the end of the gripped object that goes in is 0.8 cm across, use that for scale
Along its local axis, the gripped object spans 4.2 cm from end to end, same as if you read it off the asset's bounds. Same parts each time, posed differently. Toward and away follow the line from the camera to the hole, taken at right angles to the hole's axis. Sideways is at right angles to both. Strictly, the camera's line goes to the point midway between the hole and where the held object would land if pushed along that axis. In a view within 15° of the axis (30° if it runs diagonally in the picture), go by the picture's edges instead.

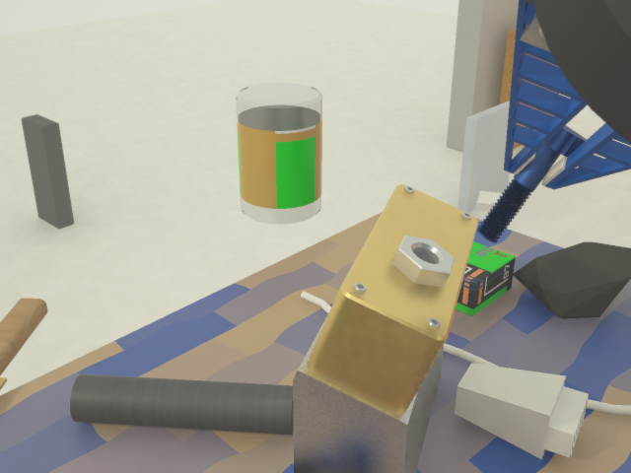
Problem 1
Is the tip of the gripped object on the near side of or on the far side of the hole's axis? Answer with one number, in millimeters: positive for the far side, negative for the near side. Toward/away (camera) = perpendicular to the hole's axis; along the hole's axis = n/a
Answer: -0.9
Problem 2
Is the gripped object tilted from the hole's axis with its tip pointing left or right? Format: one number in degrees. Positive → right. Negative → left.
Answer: -7
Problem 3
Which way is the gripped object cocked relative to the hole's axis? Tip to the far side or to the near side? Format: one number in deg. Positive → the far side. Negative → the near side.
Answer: -12
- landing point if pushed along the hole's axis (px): [465, 274]
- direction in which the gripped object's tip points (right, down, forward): [-0.49, 0.80, 0.34]

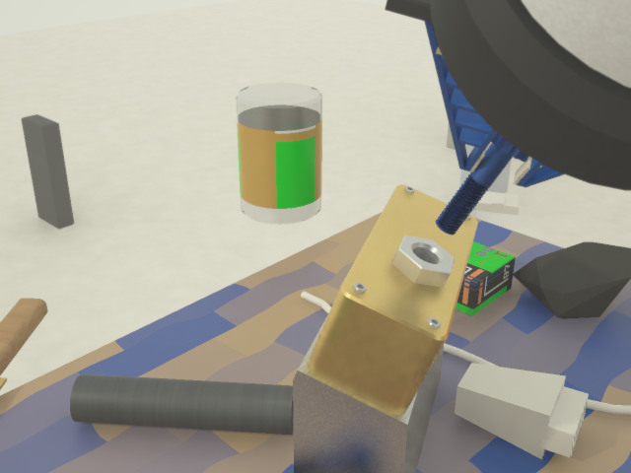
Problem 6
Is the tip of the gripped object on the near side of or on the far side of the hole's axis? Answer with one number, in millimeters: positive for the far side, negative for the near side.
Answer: 2.4
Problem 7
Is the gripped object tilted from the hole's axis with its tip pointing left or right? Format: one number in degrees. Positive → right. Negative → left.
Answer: -9
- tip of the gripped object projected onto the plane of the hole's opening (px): [432, 251]
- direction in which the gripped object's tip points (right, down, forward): [-0.47, 0.74, 0.48]

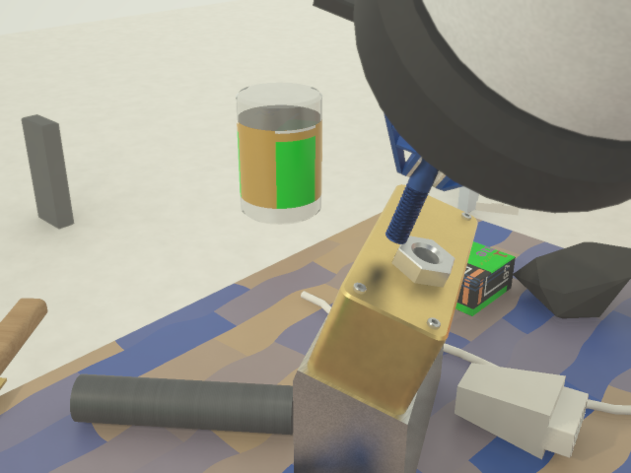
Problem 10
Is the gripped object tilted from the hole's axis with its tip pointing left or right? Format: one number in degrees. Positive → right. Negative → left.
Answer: 1
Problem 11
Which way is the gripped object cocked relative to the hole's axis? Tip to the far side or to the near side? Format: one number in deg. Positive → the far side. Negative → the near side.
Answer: 0
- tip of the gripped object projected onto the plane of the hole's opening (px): [395, 239]
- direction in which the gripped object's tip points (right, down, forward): [-0.31, 0.81, 0.49]

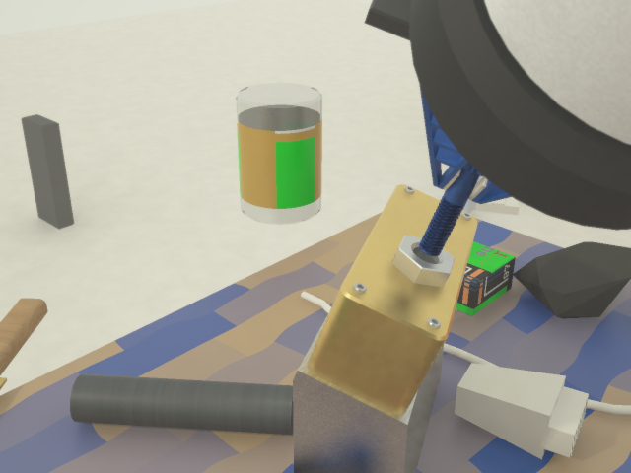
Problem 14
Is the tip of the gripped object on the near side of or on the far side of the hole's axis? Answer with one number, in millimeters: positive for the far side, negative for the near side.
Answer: 0.0
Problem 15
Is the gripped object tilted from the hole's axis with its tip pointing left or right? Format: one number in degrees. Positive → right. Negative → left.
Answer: 0
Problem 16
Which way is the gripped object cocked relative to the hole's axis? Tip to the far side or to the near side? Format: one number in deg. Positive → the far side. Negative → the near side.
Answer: 0
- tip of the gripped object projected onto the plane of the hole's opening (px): [427, 253]
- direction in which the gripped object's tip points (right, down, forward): [-0.32, 0.80, 0.50]

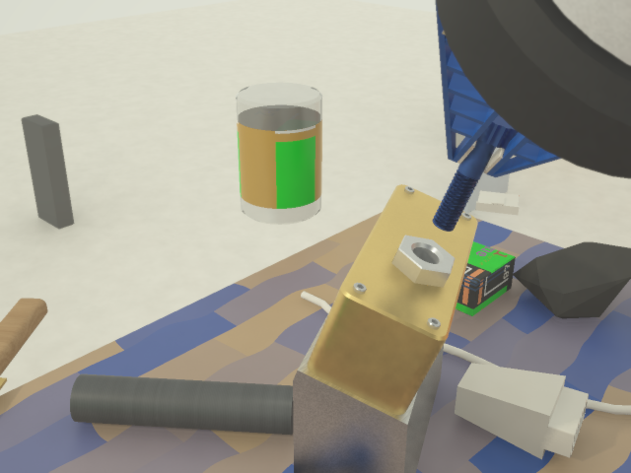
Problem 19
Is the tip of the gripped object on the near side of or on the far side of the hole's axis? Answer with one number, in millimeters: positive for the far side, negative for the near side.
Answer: 2.4
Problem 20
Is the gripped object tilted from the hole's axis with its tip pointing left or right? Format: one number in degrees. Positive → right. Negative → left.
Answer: 0
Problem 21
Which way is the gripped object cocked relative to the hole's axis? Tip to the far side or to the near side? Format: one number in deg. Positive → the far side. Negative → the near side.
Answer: 0
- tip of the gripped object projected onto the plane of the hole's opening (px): [429, 250]
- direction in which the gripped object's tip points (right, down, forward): [-0.33, 0.80, 0.50]
